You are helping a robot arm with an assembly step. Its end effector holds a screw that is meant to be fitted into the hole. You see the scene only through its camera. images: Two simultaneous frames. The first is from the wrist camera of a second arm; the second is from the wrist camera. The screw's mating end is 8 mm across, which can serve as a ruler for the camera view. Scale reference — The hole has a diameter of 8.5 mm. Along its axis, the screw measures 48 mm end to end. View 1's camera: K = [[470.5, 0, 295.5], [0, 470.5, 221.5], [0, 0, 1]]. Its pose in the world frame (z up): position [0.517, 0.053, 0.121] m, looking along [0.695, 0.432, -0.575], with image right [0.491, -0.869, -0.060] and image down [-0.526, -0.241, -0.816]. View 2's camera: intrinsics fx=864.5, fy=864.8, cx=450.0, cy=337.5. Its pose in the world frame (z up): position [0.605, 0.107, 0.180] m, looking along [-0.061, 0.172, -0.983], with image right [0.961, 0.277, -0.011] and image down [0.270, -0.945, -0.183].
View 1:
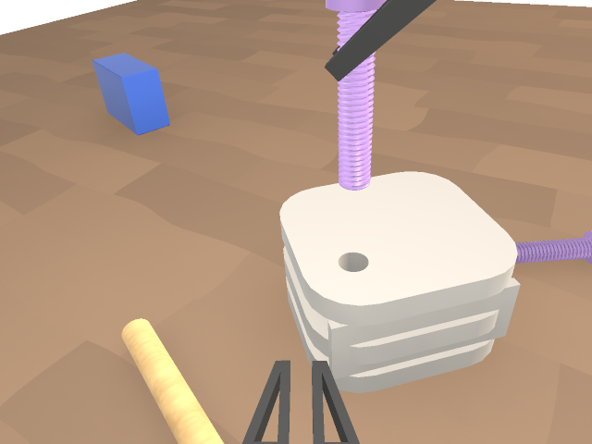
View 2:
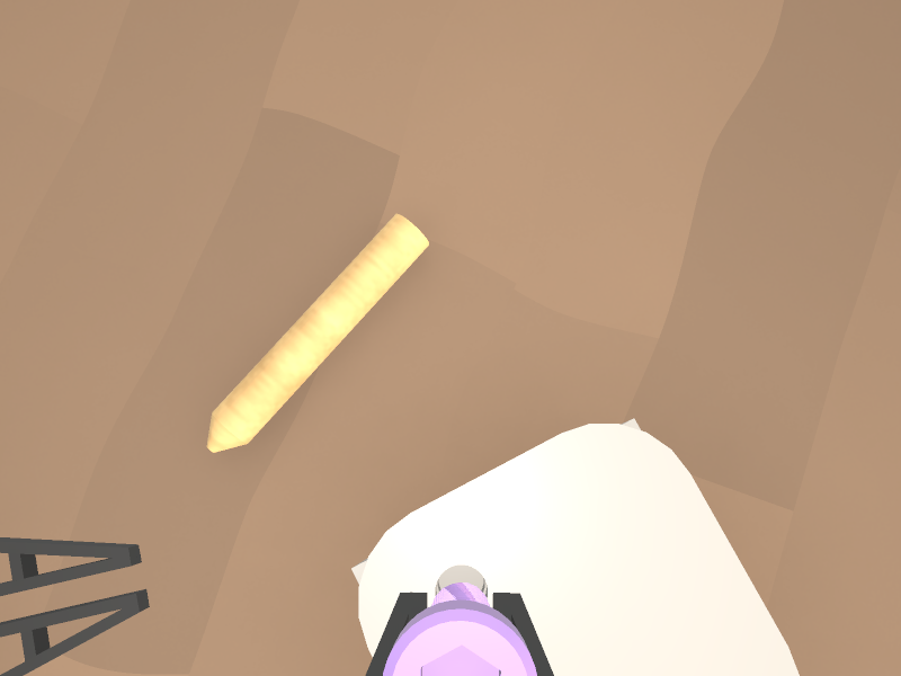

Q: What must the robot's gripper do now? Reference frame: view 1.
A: It's lined up and straight, so guide it straight in.
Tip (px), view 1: (354,182)
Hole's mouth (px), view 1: (353,261)
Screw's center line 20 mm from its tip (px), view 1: (355,104)
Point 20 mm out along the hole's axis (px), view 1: (354,201)
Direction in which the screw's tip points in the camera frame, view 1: [0.06, 0.81, 0.58]
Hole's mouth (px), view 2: (461,592)
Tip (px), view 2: (460,612)
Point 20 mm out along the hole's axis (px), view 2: (461,607)
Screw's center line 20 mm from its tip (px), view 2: (460,636)
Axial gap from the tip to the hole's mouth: 26 mm
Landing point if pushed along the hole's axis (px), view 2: (460,592)
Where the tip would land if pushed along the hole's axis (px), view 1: (353,262)
